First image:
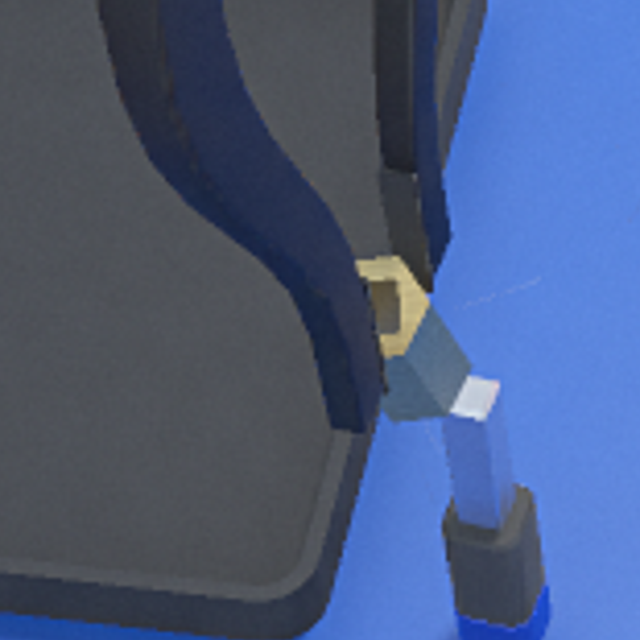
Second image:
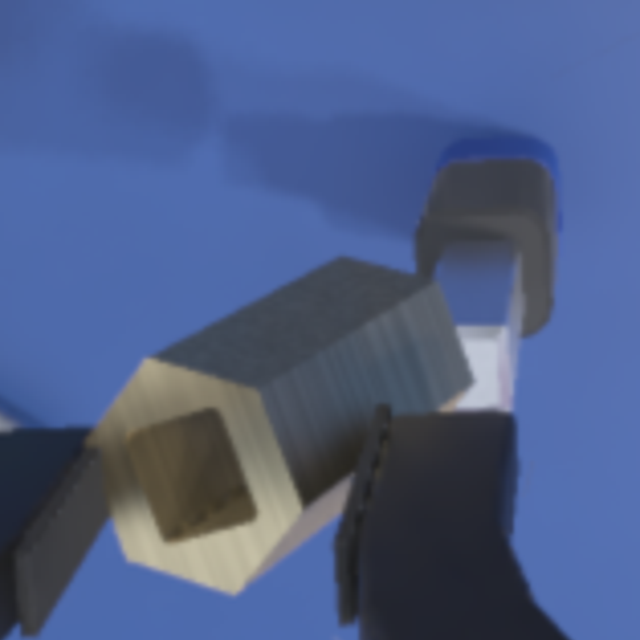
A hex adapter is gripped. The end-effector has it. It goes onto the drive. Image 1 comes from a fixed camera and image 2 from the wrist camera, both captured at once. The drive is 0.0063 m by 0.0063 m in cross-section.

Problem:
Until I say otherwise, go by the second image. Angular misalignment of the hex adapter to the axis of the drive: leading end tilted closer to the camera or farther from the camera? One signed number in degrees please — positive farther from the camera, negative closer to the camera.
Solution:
-6
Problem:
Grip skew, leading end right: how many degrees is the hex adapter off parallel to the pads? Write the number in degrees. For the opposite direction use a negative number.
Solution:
20
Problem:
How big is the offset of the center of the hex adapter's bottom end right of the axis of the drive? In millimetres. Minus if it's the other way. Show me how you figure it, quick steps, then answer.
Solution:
Leading end at (380, 353), drive at (463, 374)
Gap along the axis ≈ 8.1 mm
Pushed straight on, it lands at (392, 318)
Its miss has a component of 82.6 px left
Scale that way ≈ 14.42 px/mm
Offset = 82.6 / 14.42 = 5.7 mm
Final answer: -5.7
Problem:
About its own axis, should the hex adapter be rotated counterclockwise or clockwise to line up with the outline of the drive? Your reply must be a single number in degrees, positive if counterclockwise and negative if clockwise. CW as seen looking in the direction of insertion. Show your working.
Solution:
Across its leading end, its midline runs from (345, 259) to (415, 447)
Matched to the drive, that would run from (375, 256) to (386, 449)
So it's rolled about 19° counterclockwise
Final answer: -19
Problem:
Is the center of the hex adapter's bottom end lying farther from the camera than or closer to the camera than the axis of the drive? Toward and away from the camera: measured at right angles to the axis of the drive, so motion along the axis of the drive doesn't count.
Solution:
closer
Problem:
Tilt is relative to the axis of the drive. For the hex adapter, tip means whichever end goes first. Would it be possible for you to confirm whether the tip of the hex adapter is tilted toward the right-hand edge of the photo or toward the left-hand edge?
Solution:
It is tilted toward the right-hand edge.
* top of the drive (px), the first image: (469, 392)
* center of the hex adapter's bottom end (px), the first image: (418, 374)
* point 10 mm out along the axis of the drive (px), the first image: (461, 342)
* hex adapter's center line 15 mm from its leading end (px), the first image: (389, 333)
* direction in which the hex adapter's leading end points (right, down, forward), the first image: [0.14, 0.23, 0.96]
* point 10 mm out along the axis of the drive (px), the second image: (453, 422)
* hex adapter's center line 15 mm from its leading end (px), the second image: (268, 426)
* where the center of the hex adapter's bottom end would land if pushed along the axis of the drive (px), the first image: (425, 413)
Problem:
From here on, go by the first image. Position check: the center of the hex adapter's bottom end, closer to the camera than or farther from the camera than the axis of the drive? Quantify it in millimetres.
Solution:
2.3 mm closer
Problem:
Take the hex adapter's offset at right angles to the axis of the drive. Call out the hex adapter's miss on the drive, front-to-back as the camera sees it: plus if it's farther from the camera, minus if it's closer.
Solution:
-2.3 mm
